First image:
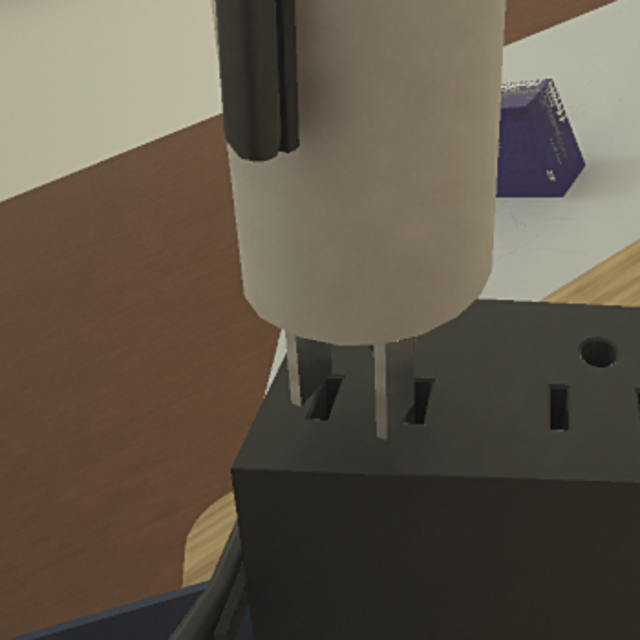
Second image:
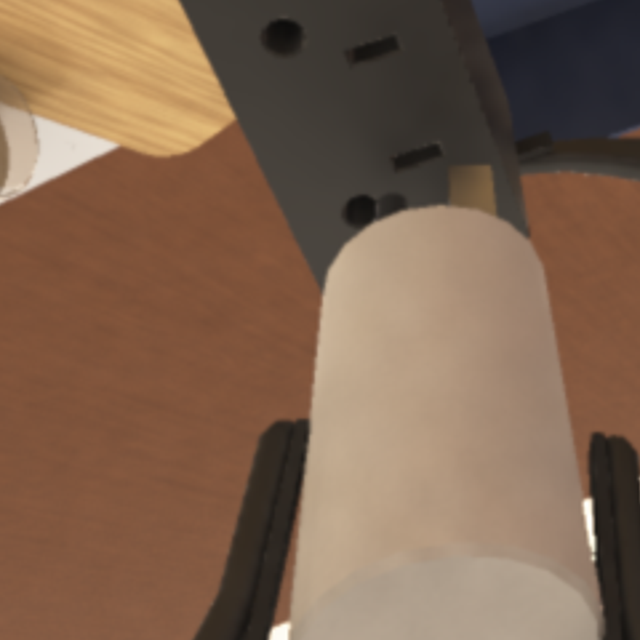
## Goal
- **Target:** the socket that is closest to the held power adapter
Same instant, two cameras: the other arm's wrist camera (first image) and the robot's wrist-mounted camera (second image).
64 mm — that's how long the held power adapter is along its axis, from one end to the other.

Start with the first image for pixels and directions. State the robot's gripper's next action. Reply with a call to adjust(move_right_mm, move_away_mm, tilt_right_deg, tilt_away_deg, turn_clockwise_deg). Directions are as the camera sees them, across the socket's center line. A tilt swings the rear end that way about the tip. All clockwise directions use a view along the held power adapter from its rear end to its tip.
adjust(0.7, 5.3, 0, 0, -21)
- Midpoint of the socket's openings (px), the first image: (381, 370)
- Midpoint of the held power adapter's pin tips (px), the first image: (376, 377)
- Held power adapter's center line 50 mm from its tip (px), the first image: (366, 26)
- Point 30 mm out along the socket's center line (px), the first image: (376, 191)
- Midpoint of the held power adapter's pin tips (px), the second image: (432, 203)
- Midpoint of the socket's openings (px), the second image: (399, 200)
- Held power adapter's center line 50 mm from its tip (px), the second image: (443, 522)
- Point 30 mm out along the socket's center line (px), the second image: (397, 357)
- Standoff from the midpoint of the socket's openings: 3.9 mm
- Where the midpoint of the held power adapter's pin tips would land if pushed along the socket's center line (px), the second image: (431, 186)
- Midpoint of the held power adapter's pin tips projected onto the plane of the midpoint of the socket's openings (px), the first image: (376, 399)
